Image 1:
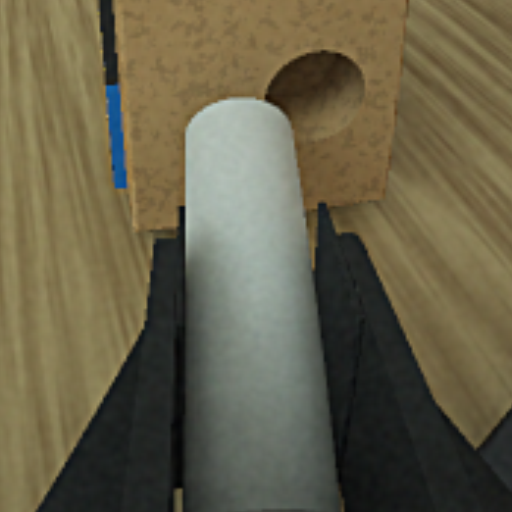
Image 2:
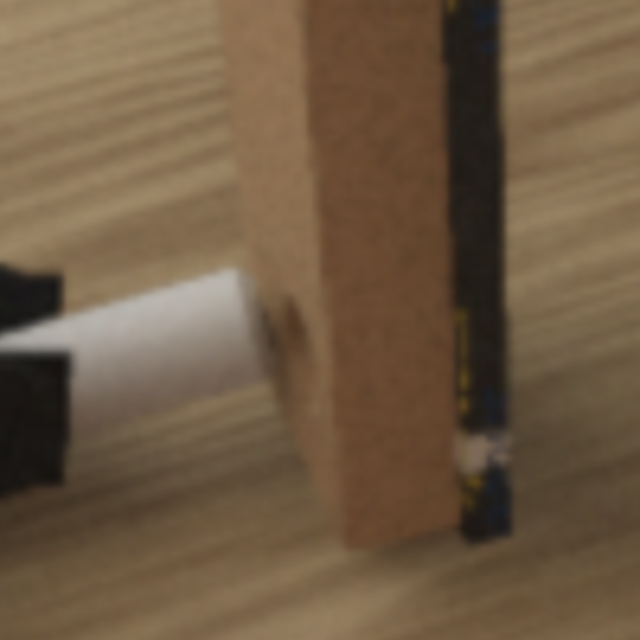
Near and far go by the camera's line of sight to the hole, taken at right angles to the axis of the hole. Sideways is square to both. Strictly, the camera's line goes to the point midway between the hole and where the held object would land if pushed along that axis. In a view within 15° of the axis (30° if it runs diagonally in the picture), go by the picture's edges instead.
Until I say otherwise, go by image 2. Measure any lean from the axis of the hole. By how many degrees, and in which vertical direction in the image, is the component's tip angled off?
2° up
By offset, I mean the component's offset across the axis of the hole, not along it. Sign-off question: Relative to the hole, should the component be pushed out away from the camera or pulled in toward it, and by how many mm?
In toward the camera, 11.6 mm
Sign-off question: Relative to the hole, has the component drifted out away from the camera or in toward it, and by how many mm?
Out away from the camera, 11.6 mm
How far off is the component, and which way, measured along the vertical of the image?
5.6 mm toward the top
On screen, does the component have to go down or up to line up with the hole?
Down
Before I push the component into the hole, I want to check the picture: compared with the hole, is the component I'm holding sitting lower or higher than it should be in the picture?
higher
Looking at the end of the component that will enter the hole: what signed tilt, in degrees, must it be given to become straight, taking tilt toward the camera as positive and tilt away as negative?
-13°
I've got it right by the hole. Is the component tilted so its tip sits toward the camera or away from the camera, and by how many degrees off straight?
Tip toward the camera, 13°
